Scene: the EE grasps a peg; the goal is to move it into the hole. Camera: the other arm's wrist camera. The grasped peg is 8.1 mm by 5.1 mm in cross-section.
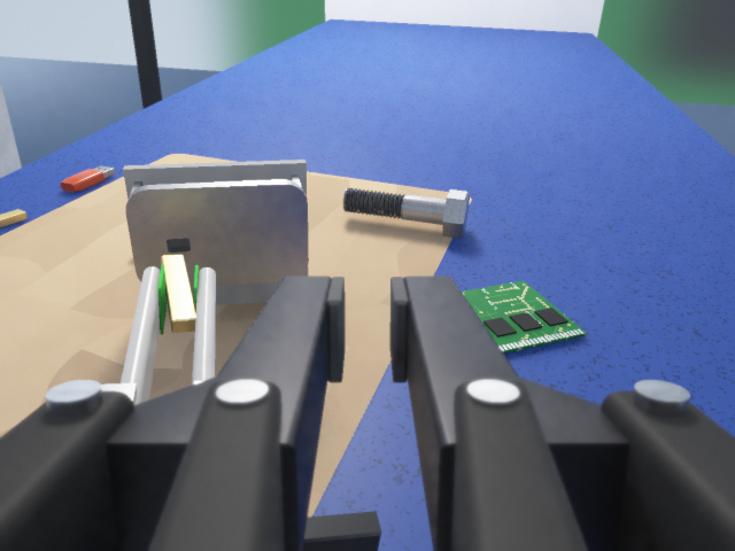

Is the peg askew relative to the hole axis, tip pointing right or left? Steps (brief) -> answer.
Tip at (172,260)
30 mm back along its center line: (180,300)
If it were straight, that would be at (166,301)
The difference has a component of 13.4 px right
At about 3.1 px/mm, that's 13.4 / 3.1 = 4.3 mm
Its rear end leans asin(4.3 / 30) = 8° that way, so its tip points left
=> left
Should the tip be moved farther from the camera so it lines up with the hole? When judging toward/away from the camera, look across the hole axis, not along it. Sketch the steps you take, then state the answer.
Tip at (172,260), hole at (178,245)
Gap along the axis ≈ 24.7 mm
Pushed straight in, it lands at (176,233)
Its miss has a component of 11.6 px closer to the camera
Scale that way ≈ 2.18 px/mm
Offset = 11.6 / 2.18 = 5.3 mm
=> yes
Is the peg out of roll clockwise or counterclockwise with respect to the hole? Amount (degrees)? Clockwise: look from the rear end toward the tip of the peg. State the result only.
clockwise, 5 degrees
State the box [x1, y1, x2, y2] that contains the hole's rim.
[166, 238, 190, 252]
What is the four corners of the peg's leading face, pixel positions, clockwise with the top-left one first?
(162,256), (182,255), (182,264), (162,265)
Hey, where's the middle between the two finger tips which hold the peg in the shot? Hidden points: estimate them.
(180,287)
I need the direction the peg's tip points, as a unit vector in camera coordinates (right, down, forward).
[-0.34, -0.47, 0.81]
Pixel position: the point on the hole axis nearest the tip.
(174,273)
